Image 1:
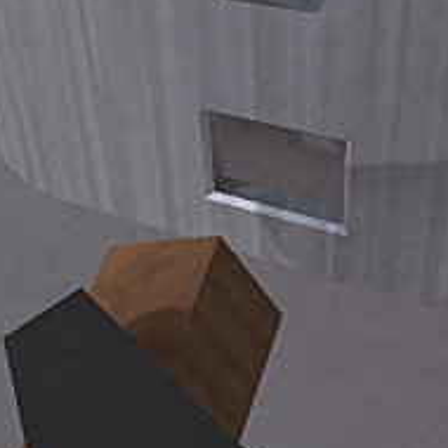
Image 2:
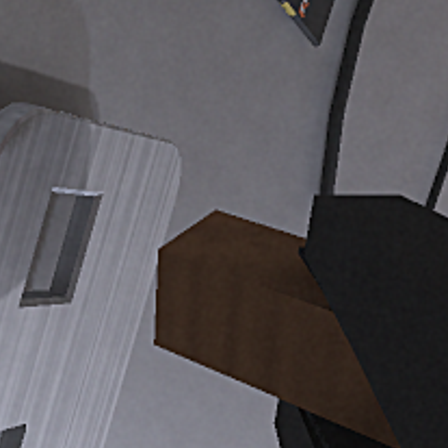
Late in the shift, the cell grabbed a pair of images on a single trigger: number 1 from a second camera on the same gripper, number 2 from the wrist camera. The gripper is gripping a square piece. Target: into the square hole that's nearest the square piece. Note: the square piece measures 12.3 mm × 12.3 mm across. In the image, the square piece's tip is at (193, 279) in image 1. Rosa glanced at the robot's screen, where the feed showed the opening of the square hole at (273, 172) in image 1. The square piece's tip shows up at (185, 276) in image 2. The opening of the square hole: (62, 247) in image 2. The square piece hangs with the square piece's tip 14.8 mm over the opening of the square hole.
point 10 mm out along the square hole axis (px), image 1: (232, 241)
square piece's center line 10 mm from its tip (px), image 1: (163, 358)
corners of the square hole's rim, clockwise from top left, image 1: (205, 113), (343, 145), (340, 230), (211, 195)
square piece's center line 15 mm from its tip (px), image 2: (310, 322)
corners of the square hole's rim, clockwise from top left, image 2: (53, 192), (99, 197), (70, 298), (22, 301)
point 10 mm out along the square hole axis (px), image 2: (137, 275)
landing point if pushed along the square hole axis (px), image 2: (72, 235)
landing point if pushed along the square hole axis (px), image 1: (254, 177)
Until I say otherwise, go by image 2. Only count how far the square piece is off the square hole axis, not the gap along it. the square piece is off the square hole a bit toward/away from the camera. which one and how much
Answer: away, 2 mm
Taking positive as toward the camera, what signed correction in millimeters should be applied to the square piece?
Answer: +2 mm
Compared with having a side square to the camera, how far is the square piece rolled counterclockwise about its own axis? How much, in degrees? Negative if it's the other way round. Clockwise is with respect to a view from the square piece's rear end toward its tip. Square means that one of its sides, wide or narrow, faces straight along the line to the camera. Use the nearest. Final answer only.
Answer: 33
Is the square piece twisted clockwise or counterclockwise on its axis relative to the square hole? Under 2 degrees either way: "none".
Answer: counterclockwise
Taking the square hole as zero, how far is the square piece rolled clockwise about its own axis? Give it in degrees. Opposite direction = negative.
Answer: -26
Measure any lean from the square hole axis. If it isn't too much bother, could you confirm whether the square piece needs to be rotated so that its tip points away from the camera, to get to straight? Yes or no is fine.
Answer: No
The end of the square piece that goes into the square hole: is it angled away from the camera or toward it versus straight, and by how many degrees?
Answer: Away from the camera, 8°
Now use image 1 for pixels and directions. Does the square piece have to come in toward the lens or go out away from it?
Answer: in
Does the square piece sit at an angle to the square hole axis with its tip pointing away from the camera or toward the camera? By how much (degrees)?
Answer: away, 2 degrees
